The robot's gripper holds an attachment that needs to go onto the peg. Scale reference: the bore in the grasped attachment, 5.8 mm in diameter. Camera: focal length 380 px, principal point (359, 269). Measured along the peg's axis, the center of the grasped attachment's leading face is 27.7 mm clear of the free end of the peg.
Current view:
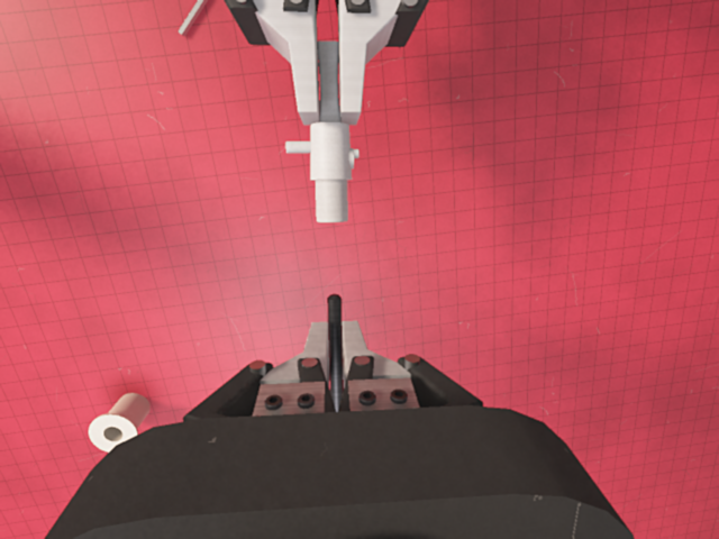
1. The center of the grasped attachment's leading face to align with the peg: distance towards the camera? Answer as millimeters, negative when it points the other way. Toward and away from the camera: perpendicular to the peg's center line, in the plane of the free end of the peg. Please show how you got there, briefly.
Leading end at (332, 221), peg at (334, 294)
Gap along the axis ≈ 27.7 mm
Pushed straight on, it lands at (334, 295)
Its miss has a component of 1.0 px towards the camera
Scale that way ≈ 0.7 px/mm
Offset = 1.0 / 0.7 = 1.4 mm
Answer: -1.4
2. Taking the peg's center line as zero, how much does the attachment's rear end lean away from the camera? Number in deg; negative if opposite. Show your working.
If it were straight, the attachment would be seen about 86° from end-on
It's seen about 86° from end-on
Its rear end leans 86 - 86 = 0°
Answer: 0
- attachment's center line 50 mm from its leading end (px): (328, 70)
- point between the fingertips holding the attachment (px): (330, 119)
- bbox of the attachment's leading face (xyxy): [316, 220, 348, 222]
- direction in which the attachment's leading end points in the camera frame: [0.01, 0.98, 0.20]
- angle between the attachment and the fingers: 0°
